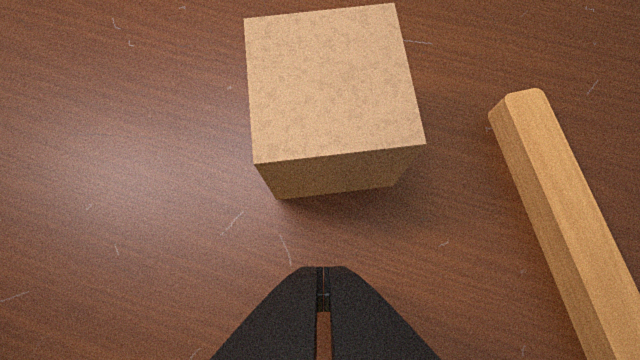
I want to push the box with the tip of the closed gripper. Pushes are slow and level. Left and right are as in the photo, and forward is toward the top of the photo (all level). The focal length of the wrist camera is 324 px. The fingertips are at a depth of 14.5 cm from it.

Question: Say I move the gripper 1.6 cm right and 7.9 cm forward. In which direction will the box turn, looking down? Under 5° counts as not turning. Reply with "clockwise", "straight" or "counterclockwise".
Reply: counterclockwise

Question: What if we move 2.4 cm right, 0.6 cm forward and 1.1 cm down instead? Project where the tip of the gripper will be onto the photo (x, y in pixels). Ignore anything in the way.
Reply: [373, 260]

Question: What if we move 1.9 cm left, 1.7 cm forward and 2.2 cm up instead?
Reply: [276, 229]

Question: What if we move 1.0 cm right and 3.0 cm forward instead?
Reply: [343, 208]
